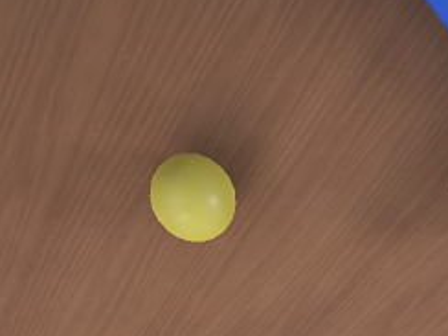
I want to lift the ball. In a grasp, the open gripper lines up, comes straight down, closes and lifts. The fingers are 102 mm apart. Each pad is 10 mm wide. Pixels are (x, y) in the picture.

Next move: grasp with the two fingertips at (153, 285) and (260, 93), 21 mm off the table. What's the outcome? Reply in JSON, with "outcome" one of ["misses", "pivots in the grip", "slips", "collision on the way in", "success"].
{"outcome": "success"}
